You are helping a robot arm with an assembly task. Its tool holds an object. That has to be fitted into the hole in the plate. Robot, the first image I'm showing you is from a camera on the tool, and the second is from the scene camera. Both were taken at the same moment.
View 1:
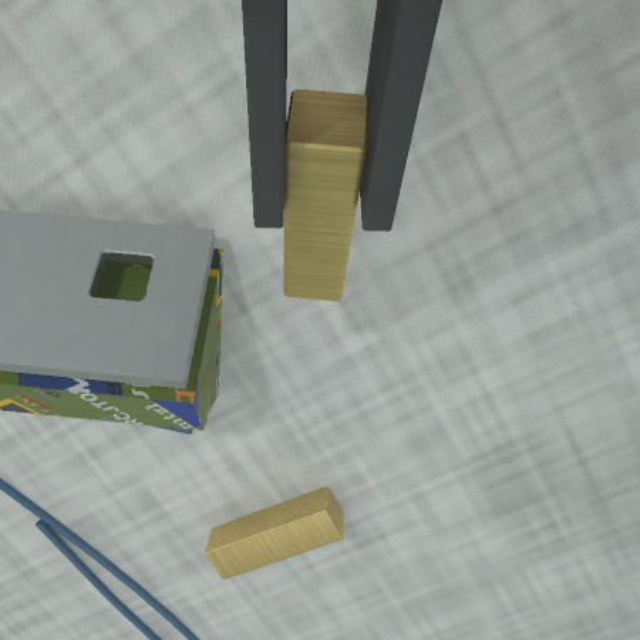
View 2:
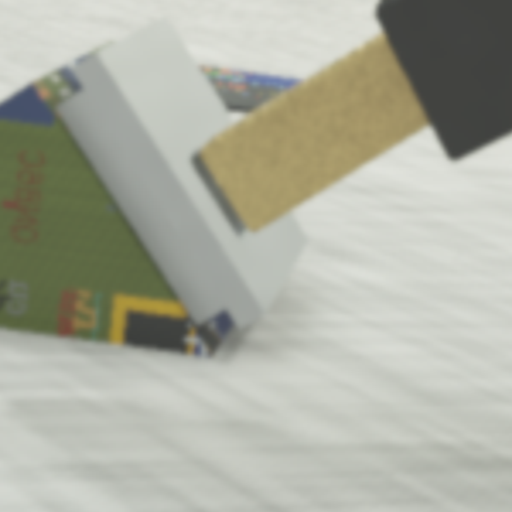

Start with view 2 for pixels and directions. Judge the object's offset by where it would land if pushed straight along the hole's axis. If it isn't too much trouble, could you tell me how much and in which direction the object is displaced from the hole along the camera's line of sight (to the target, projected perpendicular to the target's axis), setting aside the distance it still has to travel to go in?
48.7 mm toward the camera
